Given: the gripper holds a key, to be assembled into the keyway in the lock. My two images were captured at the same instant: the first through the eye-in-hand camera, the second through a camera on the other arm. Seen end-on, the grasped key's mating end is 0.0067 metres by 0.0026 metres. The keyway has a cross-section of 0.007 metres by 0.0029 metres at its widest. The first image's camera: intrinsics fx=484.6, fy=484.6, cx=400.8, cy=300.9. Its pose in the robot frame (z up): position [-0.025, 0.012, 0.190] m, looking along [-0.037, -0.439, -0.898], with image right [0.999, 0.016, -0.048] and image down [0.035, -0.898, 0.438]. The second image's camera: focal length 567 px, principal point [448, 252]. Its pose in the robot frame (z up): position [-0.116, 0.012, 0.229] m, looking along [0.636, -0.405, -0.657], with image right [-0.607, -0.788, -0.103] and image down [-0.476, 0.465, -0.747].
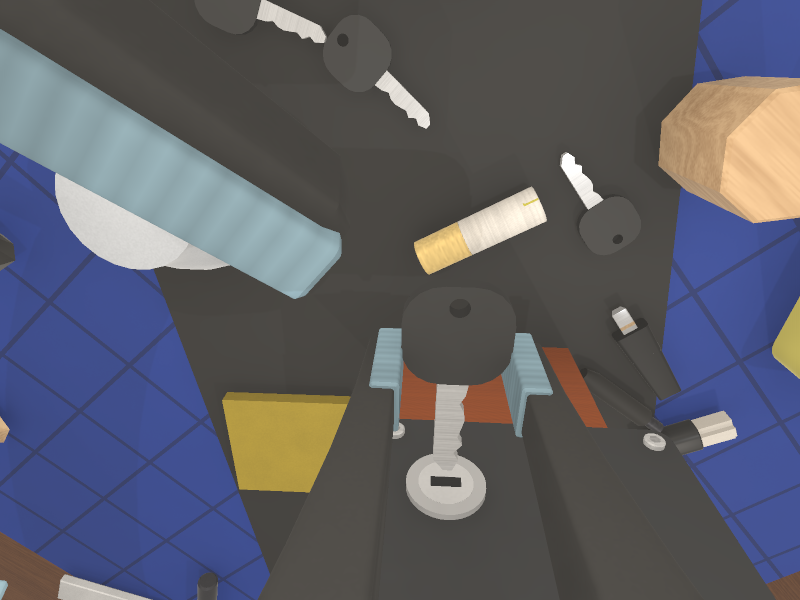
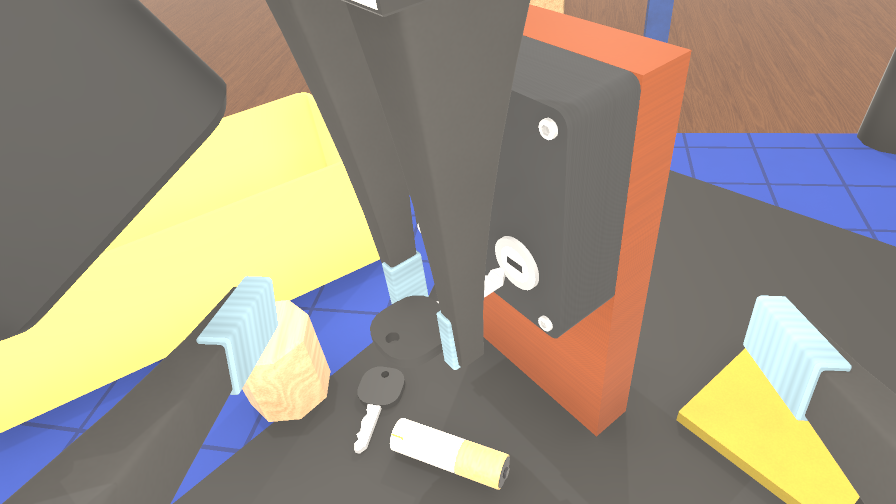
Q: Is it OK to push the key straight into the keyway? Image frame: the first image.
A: Yes. It's lined up and straight, so guide it straight in.
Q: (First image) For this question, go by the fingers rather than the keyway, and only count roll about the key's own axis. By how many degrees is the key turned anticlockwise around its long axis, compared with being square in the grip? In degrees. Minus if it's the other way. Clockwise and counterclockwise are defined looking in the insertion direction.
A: 0
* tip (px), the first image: [447, 465]
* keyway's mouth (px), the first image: [445, 481]
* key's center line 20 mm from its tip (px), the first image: [452, 393]
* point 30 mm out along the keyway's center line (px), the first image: [454, 373]
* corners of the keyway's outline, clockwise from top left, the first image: [430, 476], [460, 477], [461, 487], [430, 485]
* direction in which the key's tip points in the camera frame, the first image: [-0.02, 0.90, 0.44]
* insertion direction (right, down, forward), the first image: [-0.02, 0.90, 0.44]
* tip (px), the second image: [502, 271]
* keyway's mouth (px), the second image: [514, 264]
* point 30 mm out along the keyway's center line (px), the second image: [437, 313]
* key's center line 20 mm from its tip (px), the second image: [451, 304]
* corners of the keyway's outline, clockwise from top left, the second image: [506, 255], [522, 266], [522, 273], [507, 262]
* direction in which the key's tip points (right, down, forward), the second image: [0.79, -0.46, 0.40]
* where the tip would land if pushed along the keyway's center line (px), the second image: [514, 264]
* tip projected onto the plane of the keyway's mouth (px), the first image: [445, 481]
